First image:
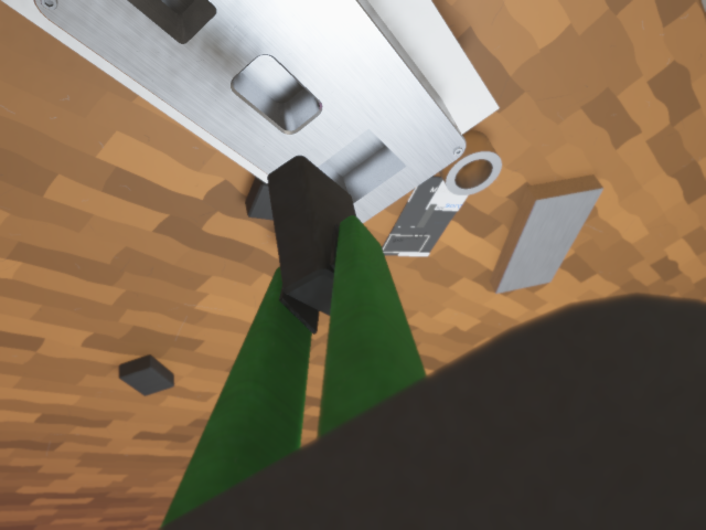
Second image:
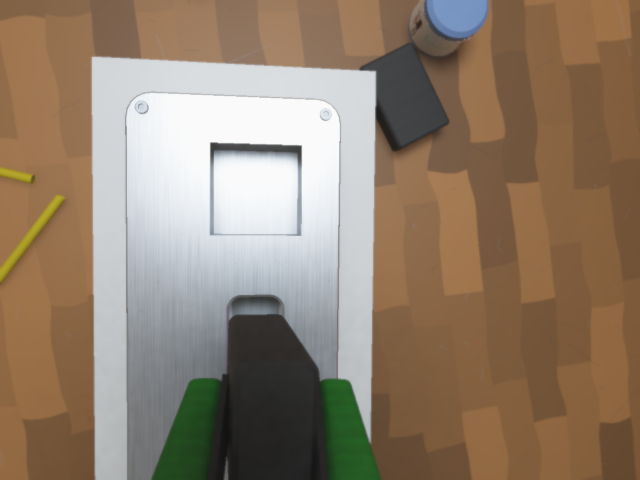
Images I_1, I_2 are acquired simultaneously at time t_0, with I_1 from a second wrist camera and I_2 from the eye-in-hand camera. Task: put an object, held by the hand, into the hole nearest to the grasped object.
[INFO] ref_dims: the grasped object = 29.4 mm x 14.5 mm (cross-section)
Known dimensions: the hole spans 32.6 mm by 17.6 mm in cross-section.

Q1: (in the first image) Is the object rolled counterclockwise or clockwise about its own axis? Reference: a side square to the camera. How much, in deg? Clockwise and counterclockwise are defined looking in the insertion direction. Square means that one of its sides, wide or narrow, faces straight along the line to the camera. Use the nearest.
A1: Counterclockwise, 29.9°
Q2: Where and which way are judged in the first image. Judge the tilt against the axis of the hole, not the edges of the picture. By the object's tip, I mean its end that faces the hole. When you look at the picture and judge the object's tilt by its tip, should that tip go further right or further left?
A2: The tip should go further left.
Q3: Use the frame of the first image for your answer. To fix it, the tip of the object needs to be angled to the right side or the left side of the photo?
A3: It needs to be angled to the left side.
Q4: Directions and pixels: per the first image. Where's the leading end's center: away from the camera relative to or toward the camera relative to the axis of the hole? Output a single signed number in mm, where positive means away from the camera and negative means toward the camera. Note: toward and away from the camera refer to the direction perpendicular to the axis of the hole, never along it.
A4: 3.9
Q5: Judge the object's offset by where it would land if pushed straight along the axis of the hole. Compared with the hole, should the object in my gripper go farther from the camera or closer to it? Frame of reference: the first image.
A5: It should go closer to the camera.
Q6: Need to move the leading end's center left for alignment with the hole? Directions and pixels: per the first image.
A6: Yes
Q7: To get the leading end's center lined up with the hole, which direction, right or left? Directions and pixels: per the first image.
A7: Left
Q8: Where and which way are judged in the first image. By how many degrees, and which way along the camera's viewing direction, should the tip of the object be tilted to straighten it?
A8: 2.0° away from the camera
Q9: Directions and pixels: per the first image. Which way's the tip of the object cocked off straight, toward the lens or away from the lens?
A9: Toward
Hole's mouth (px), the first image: [278, 97]
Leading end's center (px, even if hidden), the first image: [310, 185]
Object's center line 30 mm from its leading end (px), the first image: [326, 261]
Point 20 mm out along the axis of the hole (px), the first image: [288, 132]
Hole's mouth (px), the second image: [255, 345]
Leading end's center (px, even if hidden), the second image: [255, 370]
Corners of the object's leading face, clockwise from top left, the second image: [233, 318], [281, 317], [278, 422], [230, 424]
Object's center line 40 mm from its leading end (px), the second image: [273, 441]
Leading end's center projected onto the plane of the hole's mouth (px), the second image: [255, 332]
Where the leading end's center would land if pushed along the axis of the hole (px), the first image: [286, 104]
